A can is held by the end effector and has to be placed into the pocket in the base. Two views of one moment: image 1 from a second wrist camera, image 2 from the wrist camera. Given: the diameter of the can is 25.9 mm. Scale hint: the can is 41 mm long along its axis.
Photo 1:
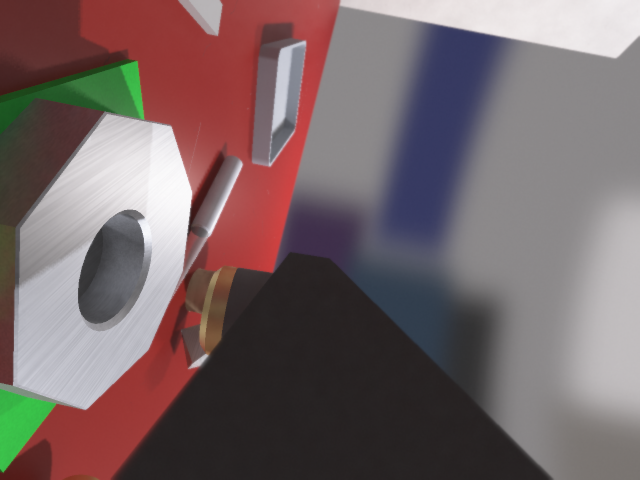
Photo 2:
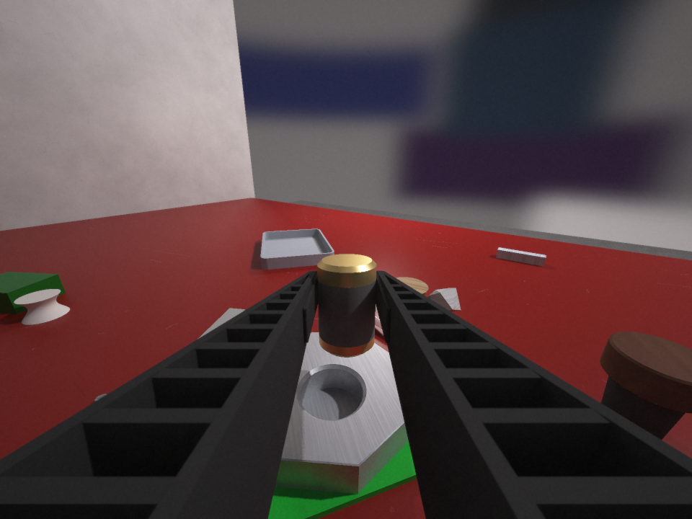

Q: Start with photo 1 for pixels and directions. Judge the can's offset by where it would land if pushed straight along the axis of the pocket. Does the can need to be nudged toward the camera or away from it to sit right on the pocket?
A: Toward it

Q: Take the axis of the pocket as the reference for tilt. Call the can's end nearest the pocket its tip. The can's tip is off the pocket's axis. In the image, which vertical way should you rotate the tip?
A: Up

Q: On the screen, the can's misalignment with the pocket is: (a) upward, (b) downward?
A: (b) downward

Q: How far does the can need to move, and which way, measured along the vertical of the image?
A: 5 mm toward the top

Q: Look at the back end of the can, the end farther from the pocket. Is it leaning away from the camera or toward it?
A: Away

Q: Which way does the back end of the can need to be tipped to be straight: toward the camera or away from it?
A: The back end needs to be tipped toward the camera.
